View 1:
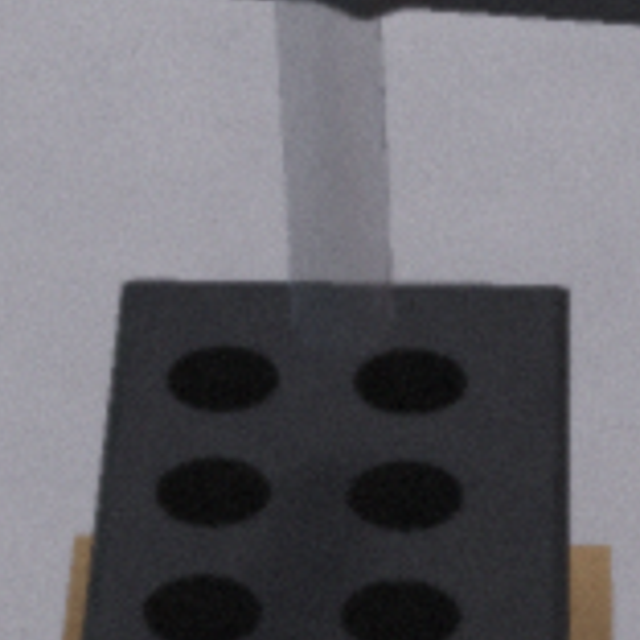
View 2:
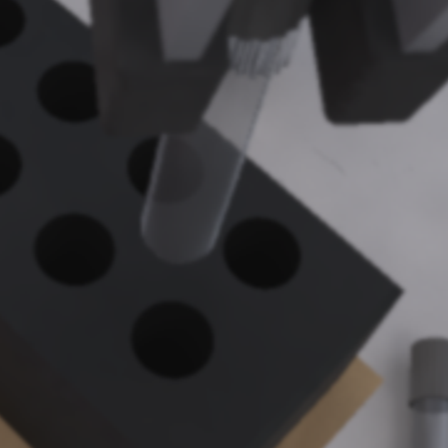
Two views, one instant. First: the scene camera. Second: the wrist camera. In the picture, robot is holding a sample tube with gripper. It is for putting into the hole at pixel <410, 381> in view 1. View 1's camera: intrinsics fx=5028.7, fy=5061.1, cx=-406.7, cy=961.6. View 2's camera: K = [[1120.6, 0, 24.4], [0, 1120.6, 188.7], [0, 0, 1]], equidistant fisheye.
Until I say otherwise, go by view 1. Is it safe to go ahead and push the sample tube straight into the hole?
Not yet. Tilt the sample tube's top 3° right, pivoting on its tip. Shift the sample tube 6 mm right and 7 mm to the far side. Then guide it straight in.
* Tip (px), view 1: (343, 327)
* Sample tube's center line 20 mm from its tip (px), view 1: (334, 139)
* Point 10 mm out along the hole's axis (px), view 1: (413, 291)
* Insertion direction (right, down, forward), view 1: [0.08, 0.74, 0.67]
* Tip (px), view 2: (177, 233)
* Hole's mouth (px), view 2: (172, 339)
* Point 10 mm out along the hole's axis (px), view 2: (184, 306)
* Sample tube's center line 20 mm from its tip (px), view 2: (206, 135)
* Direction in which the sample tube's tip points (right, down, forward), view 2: [-0.03, 0.54, 0.84]
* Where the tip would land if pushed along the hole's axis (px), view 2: (166, 272)
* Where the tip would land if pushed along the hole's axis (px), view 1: (341, 425)
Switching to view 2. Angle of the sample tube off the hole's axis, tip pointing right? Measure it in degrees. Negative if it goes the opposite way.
0
